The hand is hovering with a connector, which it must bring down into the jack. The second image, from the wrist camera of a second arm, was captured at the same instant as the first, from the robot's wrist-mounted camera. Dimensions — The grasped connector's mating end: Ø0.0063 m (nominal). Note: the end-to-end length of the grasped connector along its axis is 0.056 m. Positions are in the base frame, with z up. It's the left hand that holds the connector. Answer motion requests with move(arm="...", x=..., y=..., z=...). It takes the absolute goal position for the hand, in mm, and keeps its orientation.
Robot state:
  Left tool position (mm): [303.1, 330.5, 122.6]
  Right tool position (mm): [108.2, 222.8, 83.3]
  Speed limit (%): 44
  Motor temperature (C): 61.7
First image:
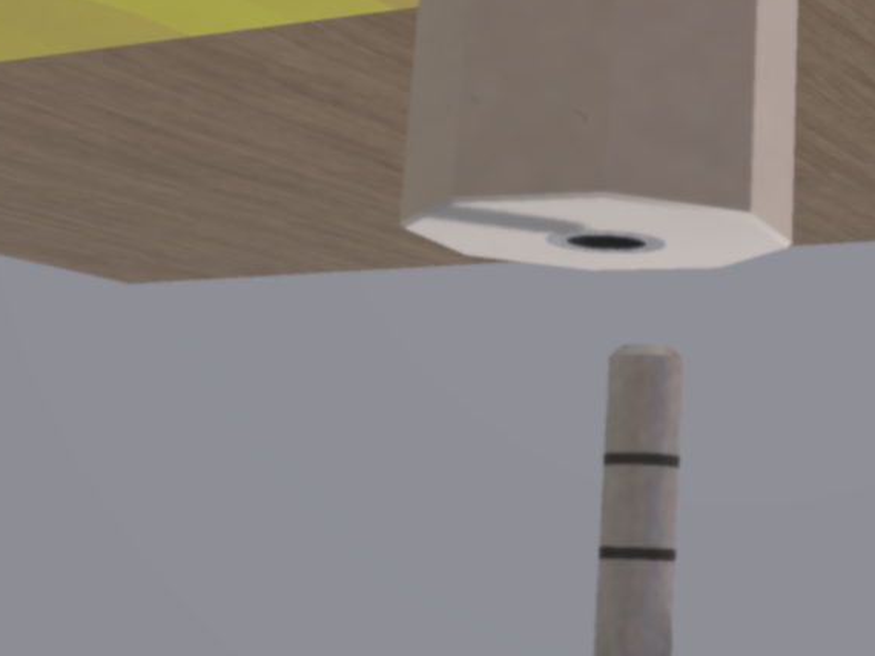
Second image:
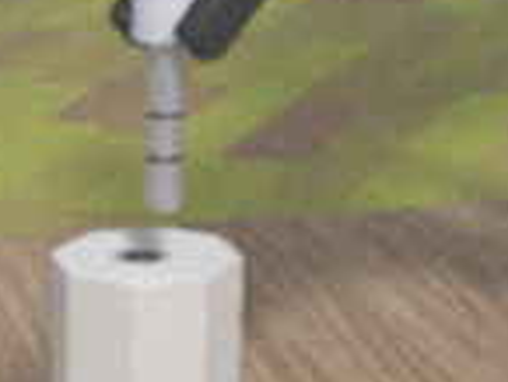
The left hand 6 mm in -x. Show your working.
Now at [303.1, 330.5, 122.6]
Move by [-6.0, 0.0, 0.0]
x: 303.1 - 6.0 = 297.1
y: 330.5 + 0.0 = 330.5
z: 122.6 + 0.0 = 122.6
Answer: move(arm="left", x=297.1, y=330.5, z=122.6)
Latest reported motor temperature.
61.7 C
